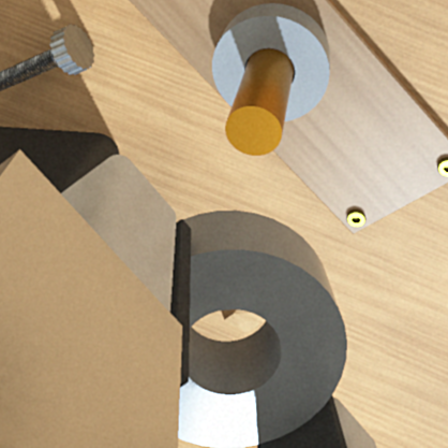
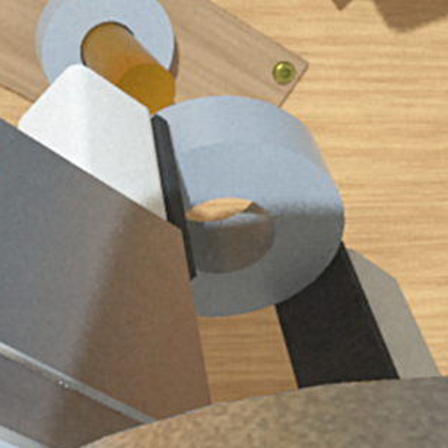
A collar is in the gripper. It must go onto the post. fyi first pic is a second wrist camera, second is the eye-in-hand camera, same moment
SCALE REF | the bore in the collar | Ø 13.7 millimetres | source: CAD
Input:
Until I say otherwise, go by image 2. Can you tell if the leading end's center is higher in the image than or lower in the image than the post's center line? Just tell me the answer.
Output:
higher

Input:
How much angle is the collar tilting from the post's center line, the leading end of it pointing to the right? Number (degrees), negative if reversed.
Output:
10

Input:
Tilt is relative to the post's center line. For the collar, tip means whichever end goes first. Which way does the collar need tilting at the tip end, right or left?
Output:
Left

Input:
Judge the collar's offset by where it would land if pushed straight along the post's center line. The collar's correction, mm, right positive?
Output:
3 mm

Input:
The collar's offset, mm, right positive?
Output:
-3 mm

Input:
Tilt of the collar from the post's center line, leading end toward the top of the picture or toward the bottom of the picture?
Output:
up

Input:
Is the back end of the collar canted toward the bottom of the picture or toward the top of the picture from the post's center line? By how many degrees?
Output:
13° down
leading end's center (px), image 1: (227, 302)
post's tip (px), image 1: (253, 131)
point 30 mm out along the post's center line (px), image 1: (229, 220)
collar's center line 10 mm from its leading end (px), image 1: (230, 351)
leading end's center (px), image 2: (211, 186)
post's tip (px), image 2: (145, 93)
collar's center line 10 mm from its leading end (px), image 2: (223, 235)
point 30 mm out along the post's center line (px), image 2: (195, 154)
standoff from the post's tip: 45 mm
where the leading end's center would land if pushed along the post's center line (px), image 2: (130, 85)
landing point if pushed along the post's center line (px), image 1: (264, 143)
